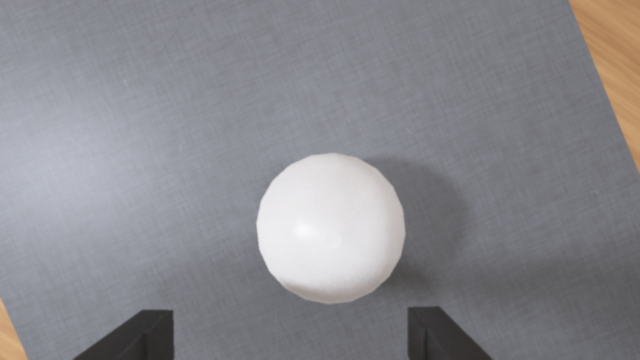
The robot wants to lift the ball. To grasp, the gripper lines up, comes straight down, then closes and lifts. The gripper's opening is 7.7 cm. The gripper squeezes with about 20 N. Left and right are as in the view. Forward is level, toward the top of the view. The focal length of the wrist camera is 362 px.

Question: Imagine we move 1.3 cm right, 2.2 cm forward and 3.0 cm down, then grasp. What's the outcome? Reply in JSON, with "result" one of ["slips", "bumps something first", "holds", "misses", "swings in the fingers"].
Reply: {"result": "slips"}

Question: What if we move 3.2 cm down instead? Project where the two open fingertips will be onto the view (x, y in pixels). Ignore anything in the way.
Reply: (205, 299) and (388, 297)

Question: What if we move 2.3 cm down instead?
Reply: (198, 307) and (392, 305)

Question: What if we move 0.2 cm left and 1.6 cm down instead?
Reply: (185, 315) and (391, 312)

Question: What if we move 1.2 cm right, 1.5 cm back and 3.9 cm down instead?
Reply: (236, 327) and (412, 325)

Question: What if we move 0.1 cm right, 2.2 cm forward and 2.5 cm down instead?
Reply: (201, 249) and (394, 247)

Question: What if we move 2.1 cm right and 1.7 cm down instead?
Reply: (248, 313) and (452, 311)
